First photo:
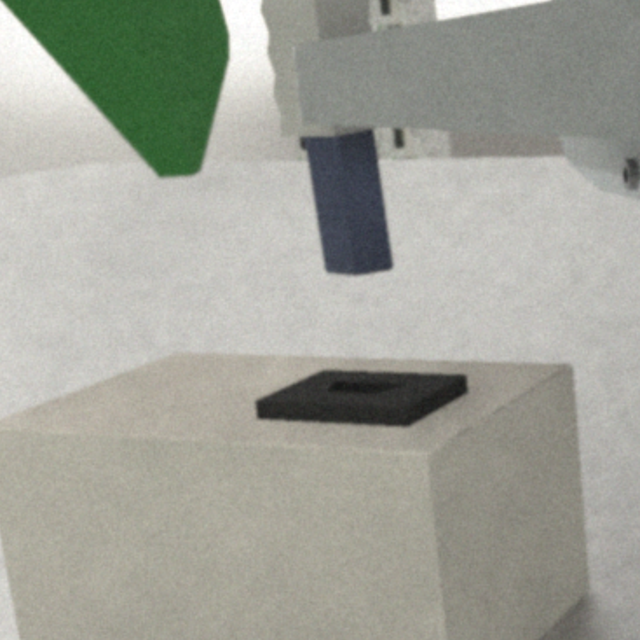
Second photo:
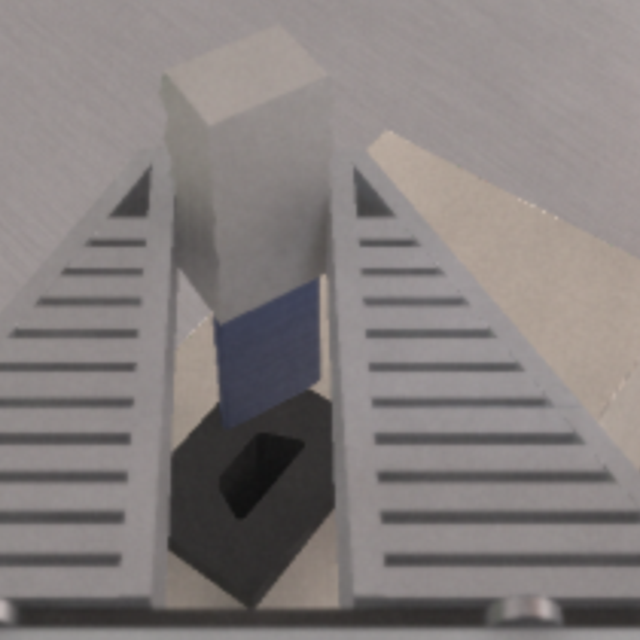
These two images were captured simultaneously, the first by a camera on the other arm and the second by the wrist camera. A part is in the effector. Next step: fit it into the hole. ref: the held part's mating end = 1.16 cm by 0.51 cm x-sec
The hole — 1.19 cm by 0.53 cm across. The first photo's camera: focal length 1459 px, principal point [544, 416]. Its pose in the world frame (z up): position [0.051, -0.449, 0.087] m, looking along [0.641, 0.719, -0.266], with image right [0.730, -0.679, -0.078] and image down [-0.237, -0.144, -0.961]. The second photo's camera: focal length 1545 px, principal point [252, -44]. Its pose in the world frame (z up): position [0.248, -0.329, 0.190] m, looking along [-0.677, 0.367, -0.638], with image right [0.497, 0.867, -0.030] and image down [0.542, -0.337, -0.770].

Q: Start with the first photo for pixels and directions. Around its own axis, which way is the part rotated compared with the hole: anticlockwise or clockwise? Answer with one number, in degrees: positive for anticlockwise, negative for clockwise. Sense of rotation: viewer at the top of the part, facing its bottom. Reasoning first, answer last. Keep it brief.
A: Across its bottom, its midline runs from [340, 274] to [369, 267]
Matched to the hole, that would run from [345, 274] to [364, 267]
So it's rolled about 22° clockwise
Answer: -22

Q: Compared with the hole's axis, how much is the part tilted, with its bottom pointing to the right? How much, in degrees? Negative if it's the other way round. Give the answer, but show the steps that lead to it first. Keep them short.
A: Bottom at [355, 270]
30 mm back along its center line: [320, 45]
If it were straight, that would be at [329, 44]
The difference has a component of 8.6 px to the left
At about 7.67 px/mm, that's 8.6 / 7.67 = 1.1 mm
Its top leans asin(1.1 / 30) = 2° that way, so its bottom points to the right
Answer: 2

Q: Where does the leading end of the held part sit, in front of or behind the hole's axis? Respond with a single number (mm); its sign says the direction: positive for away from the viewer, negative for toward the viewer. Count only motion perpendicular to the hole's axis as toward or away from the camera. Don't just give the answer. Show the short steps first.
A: The first photo: bottom at [355, 270], hole at [362, 387]
The second photo: bottom at [261, 389], hole at [255, 469]
Let g be the gap along the axis, d the offset away from the first photo's camera, and s the offset to the right in the first photo
s ≈ 0.9 mm
In the first photo it looks 15.9 mm out along the axis: 0.97 g + 0.24 d = 15.9
In the second photo it looks 1.0 mm across the axis (right is positive): 0.99 d - 0.13 s = 1.0
Solving: g = 16.1 mm, d = 1.1 mm
Answer: 1.1
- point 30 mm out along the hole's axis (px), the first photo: [336, 170]
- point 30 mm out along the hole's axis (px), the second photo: [246, 296]
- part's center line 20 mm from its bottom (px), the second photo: [255, 257]
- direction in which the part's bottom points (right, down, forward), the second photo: [0.04, 0.79, 0.61]
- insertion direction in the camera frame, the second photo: [0.03, 0.77, 0.64]
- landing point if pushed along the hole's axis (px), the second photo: [265, 477]
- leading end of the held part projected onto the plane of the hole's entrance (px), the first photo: [368, 384]

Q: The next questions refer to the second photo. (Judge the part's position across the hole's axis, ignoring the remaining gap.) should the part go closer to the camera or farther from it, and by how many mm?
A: farther from the camera, 1.0 mm

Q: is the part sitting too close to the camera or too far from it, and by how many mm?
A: too close to the camera, 1.0 mm
